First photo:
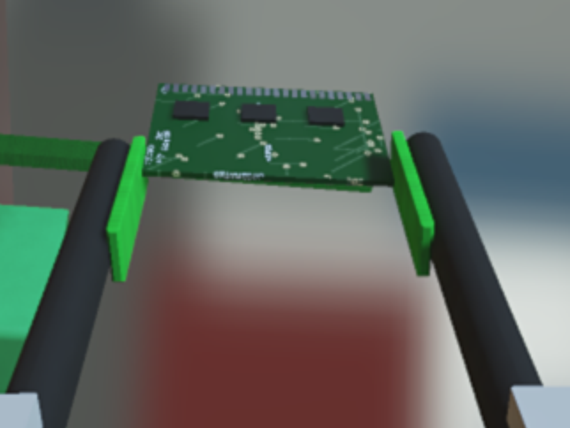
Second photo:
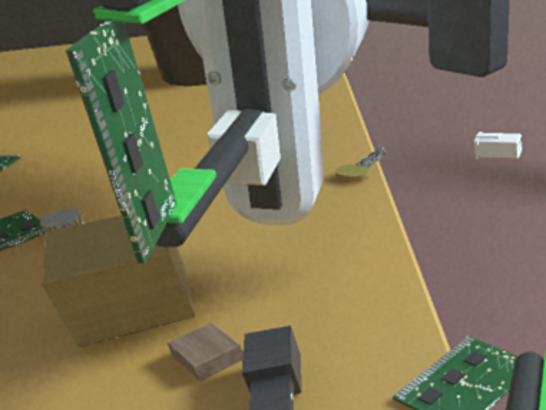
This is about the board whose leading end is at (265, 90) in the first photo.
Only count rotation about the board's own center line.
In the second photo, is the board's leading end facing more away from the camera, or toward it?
Toward
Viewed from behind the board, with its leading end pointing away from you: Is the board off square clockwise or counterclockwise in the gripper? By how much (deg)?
Clockwise, 4 deg
